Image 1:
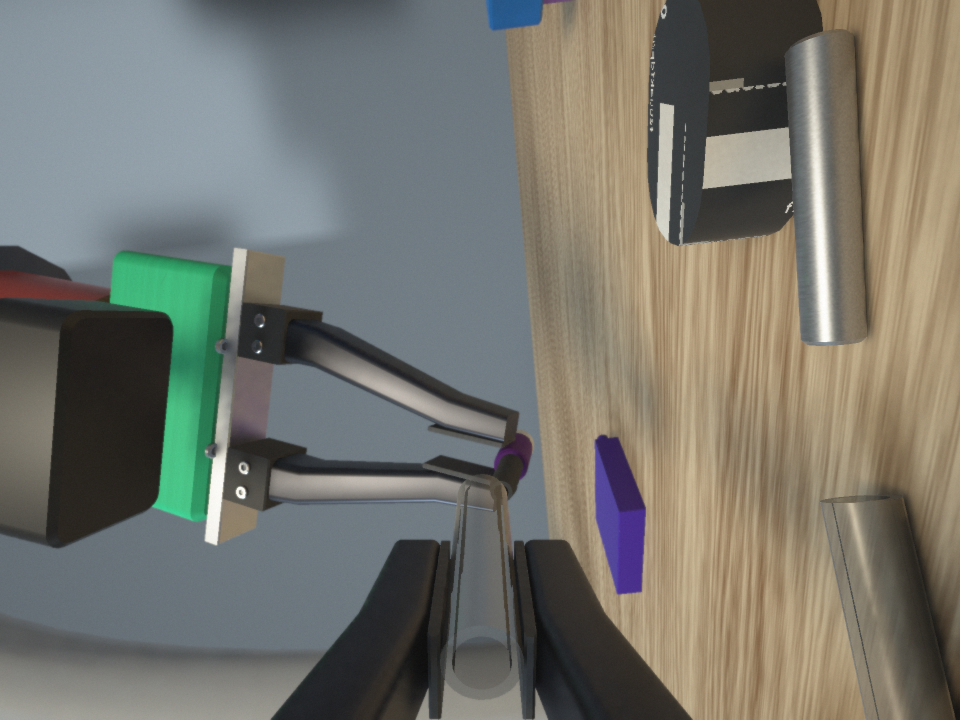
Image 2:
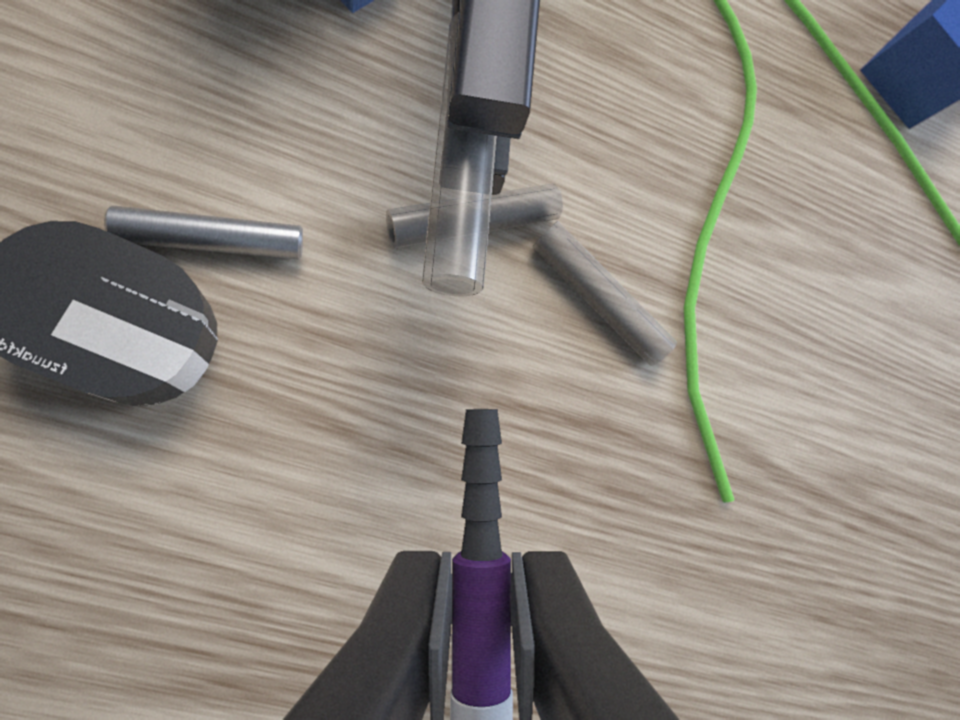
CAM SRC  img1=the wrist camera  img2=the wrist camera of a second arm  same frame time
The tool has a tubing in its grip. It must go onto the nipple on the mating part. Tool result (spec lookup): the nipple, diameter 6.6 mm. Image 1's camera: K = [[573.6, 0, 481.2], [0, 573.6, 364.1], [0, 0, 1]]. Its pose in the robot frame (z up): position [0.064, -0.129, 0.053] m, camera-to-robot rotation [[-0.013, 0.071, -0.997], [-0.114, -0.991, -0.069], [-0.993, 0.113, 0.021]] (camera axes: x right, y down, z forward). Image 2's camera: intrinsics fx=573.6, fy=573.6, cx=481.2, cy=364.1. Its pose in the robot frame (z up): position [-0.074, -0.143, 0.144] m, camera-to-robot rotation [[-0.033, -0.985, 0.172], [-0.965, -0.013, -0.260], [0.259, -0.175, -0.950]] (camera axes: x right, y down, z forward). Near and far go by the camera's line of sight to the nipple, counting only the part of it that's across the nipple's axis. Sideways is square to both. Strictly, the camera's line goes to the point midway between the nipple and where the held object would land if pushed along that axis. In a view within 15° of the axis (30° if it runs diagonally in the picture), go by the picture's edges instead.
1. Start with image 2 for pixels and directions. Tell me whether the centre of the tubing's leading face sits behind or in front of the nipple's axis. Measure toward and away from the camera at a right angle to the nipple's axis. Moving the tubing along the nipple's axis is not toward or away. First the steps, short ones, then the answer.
Image 2: leading end at (452, 287), nipple at (481, 409)
Image 1: leading end at (482, 497), nipple at (501, 491)
Let g be the gap along the axis, d the offset away from image 2's camera, and s the offset to the right in image 2
s ≈ -4.7 mm
In image 2 it looks 19.2 mm out along the axis: 1.0 g + 0.03 d = 19.2
In image 1 it looks -3.1 mm across the axis (right is positive): 0.98 d + 0.22 s = -3.1
Solving: g = 19.3 mm, d = -2.1 mm
Answer: in front
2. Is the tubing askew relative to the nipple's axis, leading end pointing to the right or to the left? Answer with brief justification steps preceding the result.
Leading end at (452, 287)
20 mm back along its center line: (463, 171)
If it were straight, that would be at (453, 162)
The difference has a component of 10.2 px to the right
At about 6.17 px/mm, that's 10.2 / 6.17 = 1.7 mm
Its back end leans asin(1.7 / 20) = 5° that way, so its leading end points to the left
Answer: left
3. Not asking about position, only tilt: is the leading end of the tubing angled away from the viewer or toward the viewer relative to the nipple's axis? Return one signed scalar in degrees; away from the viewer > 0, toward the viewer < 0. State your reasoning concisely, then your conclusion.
If it were straight, the tubing would be seen about 100° from end-on
It's seen about 109° from end-on
Its back end leans 109 - 100 = 9° away from the viewer, so its leading end points toward the viewer
Answer: -9
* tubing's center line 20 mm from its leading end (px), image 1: (482, 547)
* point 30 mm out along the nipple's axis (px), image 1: (482, 542)
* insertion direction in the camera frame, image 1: [0.15, -0.09, 0.99]
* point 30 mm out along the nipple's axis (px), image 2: (481, 224)
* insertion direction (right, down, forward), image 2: [0.00, 1.00, -0.04]
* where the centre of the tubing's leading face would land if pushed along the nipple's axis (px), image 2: (452, 409)
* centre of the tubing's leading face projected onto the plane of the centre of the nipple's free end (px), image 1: (494, 470)
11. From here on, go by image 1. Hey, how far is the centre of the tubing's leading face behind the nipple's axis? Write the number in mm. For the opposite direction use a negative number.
-4.0
